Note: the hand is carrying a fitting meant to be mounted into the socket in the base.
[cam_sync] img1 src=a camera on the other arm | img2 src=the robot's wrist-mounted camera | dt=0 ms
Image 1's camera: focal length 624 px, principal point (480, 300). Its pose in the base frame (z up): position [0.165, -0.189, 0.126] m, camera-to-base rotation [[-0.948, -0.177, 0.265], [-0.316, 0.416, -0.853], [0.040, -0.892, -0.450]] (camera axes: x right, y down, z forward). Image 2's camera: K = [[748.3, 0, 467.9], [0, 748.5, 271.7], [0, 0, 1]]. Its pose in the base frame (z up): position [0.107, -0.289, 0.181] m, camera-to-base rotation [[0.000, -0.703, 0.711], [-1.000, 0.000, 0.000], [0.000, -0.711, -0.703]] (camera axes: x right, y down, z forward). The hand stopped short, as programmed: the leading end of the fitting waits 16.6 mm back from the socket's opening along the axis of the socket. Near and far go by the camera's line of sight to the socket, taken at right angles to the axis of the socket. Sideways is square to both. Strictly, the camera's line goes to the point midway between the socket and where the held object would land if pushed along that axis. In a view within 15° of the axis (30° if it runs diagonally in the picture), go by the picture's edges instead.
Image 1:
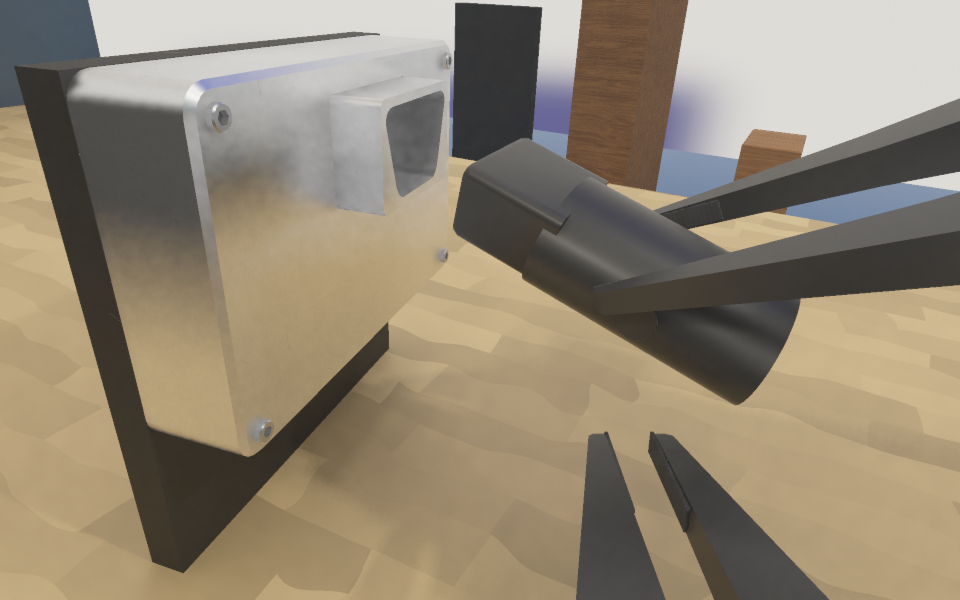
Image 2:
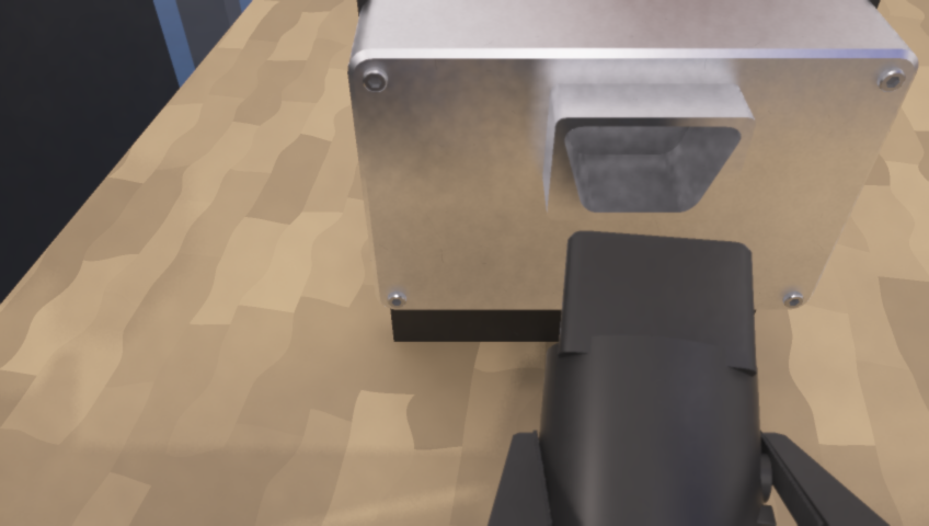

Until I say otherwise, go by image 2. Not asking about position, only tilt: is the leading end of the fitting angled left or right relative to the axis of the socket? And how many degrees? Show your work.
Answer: Leading end at (652, 260)
30 mm back along its center line: (648, 419)
If it were straight, that would be at (685, 393)
The difference has a component of 44.8 px left
At about 6.33 px/mm, that's 44.8 / 6.33 = 7.1 mm
Its back end leans asin(7.1 / 30) = 14° that way, so its leading end points right
Answer: 14° right
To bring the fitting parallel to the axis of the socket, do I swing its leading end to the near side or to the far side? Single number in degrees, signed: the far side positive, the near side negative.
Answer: 16
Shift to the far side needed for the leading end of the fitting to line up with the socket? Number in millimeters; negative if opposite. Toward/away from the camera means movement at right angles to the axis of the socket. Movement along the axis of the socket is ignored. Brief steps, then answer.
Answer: Image 2: leading end at (652, 260), socket at (645, 171)
Image 1: leading end at (484, 186), socket at (418, 144)
Let g be the gap along the axis, d the offset away from image 2's camera, and s the offset to the right in image 2
s ≈ -3.0 mm
In image 2 it looks 16.0 mm out along the axis: 0.63 g + 0.78 d + 0.01 s = 16.0
In image 1 it looks 15.9 mm out along the axis: 0.92 g + 0.22 d + 0.32 s = 15.9
Solving: g = 16.6 mm, d = 7.1 mm
Answer: -7.1
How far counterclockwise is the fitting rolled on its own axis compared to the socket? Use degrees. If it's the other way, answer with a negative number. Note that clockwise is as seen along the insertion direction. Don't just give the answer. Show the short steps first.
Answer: Across its leading end, its midline runs from (571, 254) to (735, 267)
Matched to the socket, that would run from (571, 251) to (733, 269)
So it's rolled about 3° counterclockwise
Answer: 3
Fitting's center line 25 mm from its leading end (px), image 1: (578, 239)
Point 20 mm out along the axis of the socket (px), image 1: (500, 153)
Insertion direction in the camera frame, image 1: [-0.95, -0.18, 0.27]
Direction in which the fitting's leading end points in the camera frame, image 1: [-0.83, -0.51, 0.21]
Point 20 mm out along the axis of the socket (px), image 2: (665, 241)
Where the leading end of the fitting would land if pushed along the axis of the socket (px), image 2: (637, 202)
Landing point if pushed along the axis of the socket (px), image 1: (417, 177)
